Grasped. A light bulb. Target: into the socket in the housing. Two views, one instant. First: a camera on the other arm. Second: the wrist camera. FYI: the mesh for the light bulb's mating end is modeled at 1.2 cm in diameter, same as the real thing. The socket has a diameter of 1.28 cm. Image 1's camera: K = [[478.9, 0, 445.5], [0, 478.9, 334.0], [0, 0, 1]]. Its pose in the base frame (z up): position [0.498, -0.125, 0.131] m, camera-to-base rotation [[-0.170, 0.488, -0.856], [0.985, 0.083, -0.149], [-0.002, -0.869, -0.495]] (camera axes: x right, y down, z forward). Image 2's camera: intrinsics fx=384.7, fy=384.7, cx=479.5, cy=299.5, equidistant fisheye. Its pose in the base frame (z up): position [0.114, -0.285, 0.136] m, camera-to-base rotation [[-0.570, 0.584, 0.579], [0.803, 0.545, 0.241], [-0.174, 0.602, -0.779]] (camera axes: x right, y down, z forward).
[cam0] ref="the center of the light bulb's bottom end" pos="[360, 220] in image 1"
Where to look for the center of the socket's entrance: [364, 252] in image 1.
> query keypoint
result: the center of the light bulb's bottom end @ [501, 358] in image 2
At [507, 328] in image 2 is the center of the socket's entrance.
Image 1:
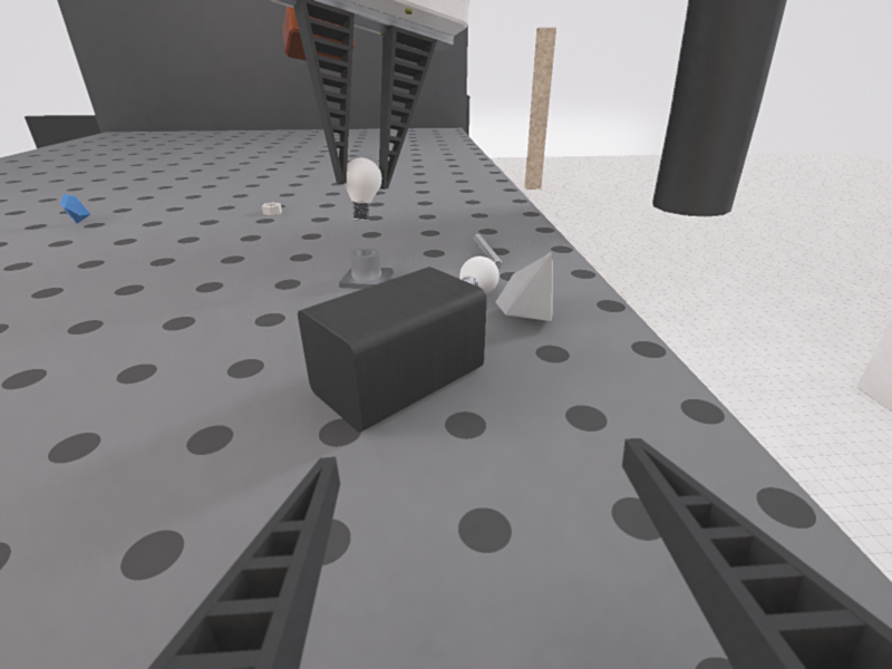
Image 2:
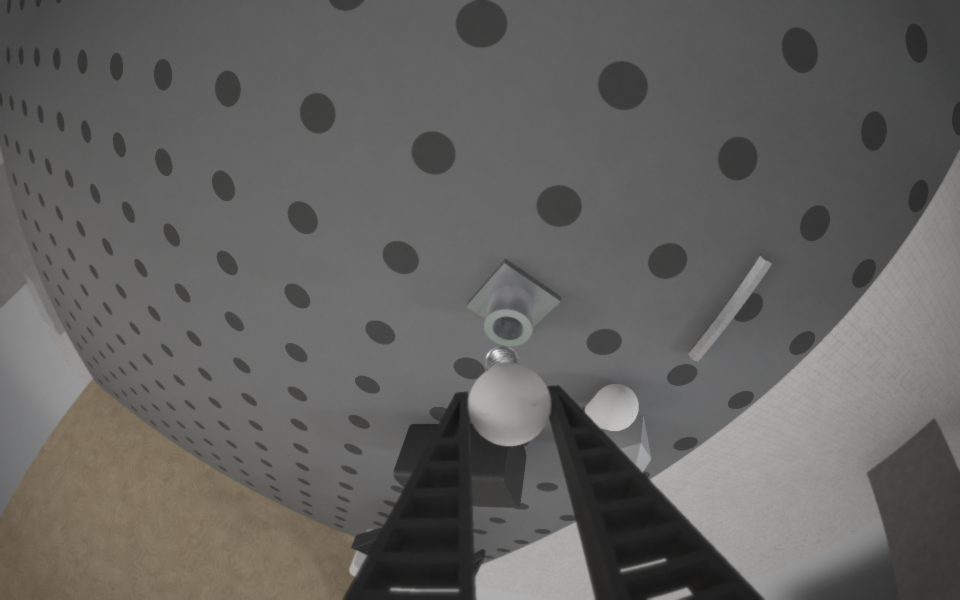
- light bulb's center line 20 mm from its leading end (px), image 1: [361, 189]
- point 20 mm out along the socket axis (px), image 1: [362, 223]
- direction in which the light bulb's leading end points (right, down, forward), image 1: [-0.07, 0.98, 0.19]
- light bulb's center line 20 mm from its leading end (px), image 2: [507, 391]
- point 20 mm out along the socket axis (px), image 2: [501, 364]
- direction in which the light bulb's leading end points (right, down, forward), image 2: [-0.04, -0.39, 0.92]
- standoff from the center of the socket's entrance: 20.8 mm
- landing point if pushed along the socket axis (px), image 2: [508, 321]
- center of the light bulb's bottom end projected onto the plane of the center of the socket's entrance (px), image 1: [363, 251]

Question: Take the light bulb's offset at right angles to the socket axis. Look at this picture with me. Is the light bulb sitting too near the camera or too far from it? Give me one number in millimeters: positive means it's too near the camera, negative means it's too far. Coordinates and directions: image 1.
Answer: -3.6 mm

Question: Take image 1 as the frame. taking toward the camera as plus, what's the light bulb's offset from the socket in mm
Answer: -3.6 mm

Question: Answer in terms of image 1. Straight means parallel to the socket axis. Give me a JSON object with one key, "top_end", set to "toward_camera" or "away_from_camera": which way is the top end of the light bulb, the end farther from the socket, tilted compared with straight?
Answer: {"top_end": "away_from_camera"}

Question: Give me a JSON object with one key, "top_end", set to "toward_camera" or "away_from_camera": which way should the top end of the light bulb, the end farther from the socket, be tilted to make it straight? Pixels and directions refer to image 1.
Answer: {"top_end": "toward_camera"}

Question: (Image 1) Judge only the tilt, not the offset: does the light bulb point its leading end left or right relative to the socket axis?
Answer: left

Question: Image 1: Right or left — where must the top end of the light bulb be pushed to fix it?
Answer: It must be pushed to the left.
